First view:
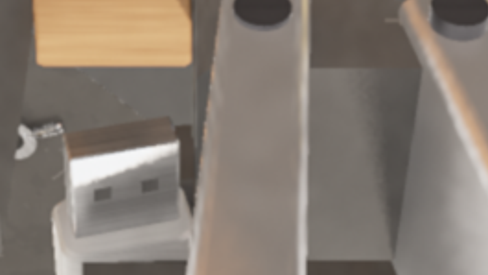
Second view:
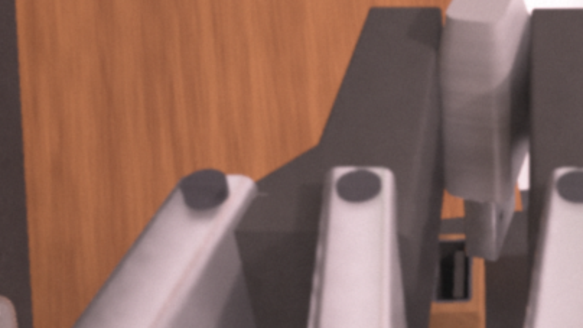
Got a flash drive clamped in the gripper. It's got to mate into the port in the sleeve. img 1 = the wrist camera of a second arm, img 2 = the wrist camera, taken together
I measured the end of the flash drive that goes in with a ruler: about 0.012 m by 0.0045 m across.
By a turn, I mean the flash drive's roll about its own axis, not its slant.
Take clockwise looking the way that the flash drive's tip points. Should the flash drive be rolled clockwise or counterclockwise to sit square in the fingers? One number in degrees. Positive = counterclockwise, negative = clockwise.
12
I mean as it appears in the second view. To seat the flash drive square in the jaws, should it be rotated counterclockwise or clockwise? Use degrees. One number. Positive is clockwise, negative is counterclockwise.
-12
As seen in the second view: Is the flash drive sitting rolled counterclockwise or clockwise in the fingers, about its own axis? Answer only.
clockwise
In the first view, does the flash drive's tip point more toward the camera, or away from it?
toward
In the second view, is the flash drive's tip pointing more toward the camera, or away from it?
away
